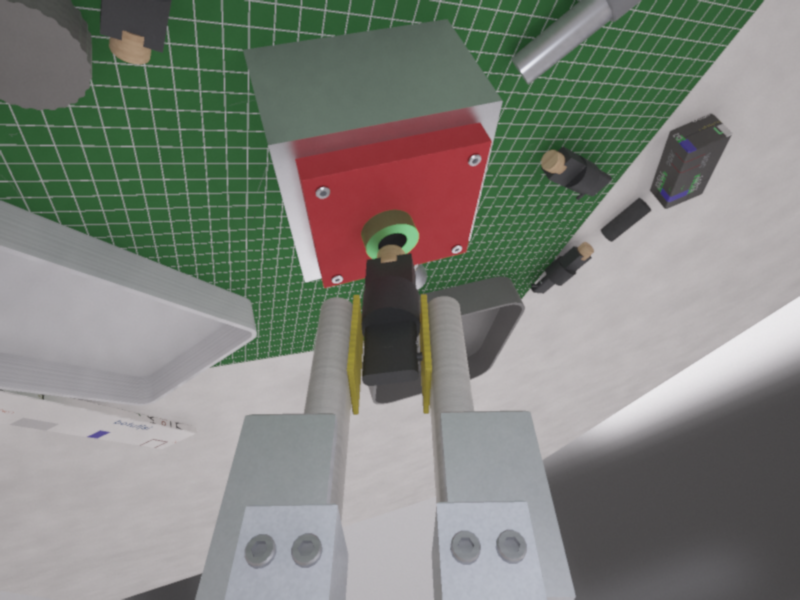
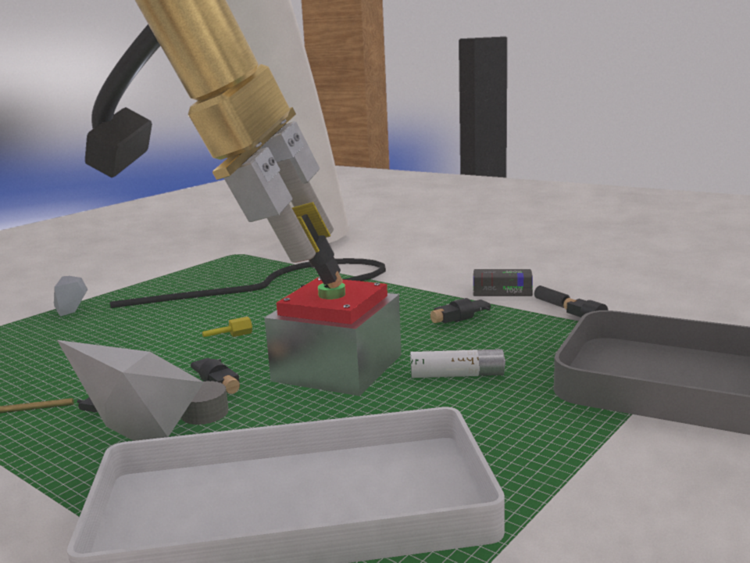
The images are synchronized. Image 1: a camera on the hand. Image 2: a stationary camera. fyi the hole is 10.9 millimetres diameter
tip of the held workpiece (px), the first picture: [391, 256]
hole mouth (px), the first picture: [392, 243]
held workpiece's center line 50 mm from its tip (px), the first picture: [390, 367]
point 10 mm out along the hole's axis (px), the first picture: [401, 265]
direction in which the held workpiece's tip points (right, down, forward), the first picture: [-0.02, -0.68, 0.73]
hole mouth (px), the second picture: [331, 285]
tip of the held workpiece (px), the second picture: [336, 284]
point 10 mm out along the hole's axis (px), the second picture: [330, 272]
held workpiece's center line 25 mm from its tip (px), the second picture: [320, 254]
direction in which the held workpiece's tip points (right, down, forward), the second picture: [0.41, 0.81, 0.42]
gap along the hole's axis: 2.1 mm
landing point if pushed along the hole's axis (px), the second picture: [336, 286]
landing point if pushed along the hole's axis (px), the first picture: [389, 251]
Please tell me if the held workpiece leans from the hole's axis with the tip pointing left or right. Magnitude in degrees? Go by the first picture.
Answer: right, 13°
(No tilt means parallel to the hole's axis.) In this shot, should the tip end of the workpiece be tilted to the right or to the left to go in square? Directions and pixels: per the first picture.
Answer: It should be tilted to the left.
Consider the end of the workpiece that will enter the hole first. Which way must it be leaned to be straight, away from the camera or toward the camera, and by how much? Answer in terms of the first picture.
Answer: Toward the camera, 20°
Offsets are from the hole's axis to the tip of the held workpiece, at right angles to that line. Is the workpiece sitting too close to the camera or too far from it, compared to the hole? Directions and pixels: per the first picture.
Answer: Too far
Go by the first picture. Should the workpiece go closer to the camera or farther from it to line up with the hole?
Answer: Closer
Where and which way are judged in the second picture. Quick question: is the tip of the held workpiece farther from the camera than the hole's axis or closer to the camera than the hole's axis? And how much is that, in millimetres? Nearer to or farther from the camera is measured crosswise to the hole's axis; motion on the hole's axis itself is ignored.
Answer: closer, 3.1 mm
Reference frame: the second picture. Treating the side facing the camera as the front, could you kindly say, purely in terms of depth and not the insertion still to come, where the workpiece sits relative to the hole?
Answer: In front of it
